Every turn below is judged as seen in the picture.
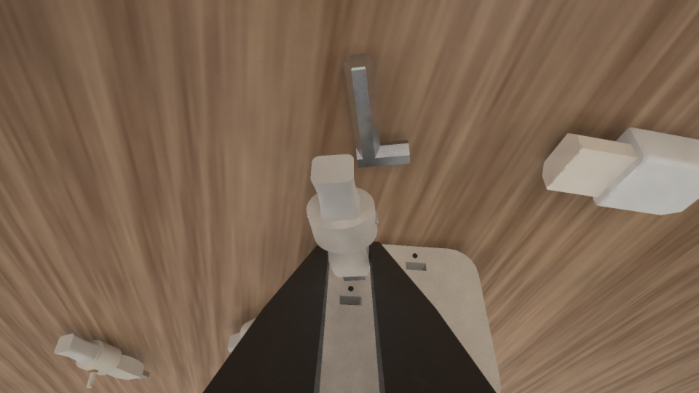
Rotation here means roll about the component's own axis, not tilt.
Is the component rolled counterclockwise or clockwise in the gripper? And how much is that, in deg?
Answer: 0°
